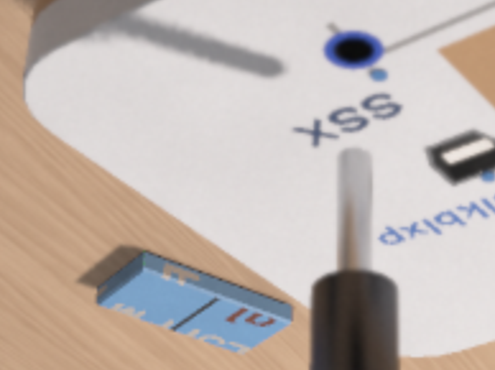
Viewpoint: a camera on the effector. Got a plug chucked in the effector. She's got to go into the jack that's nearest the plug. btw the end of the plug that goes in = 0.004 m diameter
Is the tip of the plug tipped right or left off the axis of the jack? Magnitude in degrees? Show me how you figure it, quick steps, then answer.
Tip at (354,153)
20 mm back along its center line: (354,307)
If it were straight, that would be at (354,306)
The difference has a component of 0.1 px right
At about 9.37 px/mm, that's 0.1 / 9.37 = 0.0 mm
Its tail end leans asin(0.0 / 20) = 0° that way
=> 0 deg
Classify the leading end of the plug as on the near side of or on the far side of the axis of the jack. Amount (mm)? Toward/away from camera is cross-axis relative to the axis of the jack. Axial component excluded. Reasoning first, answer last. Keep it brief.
Tip at (354,153), jack at (353,50)
Gap along the axis ≈ 8.5 mm
Pushed straight in, it lands at (354,93)
Its miss has a component of 43.3 px to the far side
Scale that way ≈ 5.42 px/mm
Offset = 43.3 / 5.42 = 8.0 mm
=> Far side, 8.0 mm
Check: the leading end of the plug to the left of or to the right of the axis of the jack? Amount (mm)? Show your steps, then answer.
Tip at (354,153), jack at (353,50)
Gap along the axis ≈ 8.5 mm
Pushed straight in, it lands at (354,93)
Its miss has a component of 1.1 px right
Scale that way ≈ 8.7 px/mm
Offset = 1.1 / 8.7 = 0.1 mm
=> Right, 0.1 mm
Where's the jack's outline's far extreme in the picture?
(353,63)
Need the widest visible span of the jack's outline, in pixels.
42 px
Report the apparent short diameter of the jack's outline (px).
27 px
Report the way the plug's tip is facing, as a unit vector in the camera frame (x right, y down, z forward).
[0.00, -0.85, 0.53]
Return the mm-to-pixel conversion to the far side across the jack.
5.6
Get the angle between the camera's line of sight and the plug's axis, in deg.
55 deg
